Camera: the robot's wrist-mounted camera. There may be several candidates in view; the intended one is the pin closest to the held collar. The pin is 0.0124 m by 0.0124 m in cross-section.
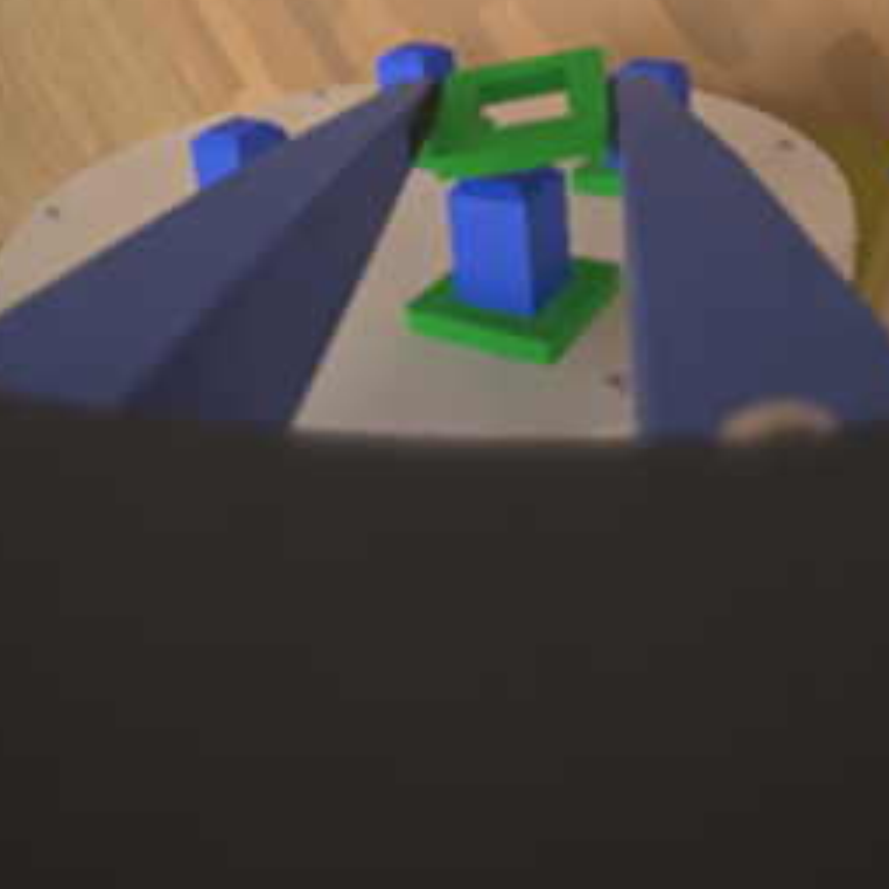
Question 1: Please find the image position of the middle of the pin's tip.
(505, 169)
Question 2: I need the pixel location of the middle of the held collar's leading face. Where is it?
(527, 122)
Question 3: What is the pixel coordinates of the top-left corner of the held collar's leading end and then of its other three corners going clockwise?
(454, 96), (606, 67), (614, 154), (435, 185)
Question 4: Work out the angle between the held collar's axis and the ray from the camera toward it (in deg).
60
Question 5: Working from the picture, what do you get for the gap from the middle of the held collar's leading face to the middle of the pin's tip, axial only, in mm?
5.2
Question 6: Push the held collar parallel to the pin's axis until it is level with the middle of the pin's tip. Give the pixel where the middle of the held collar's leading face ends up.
(529, 156)
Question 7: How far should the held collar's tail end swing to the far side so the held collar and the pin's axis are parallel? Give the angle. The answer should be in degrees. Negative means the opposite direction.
11
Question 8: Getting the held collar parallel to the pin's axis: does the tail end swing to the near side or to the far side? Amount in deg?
11 deg to the far side
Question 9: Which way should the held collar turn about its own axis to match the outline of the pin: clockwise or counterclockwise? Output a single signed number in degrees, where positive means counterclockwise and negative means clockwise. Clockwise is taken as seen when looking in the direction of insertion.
-25
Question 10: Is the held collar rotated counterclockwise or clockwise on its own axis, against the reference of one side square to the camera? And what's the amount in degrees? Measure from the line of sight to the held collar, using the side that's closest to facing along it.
10 deg clockwise
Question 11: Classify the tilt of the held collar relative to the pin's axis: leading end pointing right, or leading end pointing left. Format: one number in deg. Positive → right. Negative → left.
10
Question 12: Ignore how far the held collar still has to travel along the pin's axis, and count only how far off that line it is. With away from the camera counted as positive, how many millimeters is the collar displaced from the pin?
4.2 mm
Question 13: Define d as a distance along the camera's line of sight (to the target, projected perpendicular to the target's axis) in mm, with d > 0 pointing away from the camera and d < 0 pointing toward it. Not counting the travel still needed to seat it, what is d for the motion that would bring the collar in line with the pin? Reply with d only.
-4.2
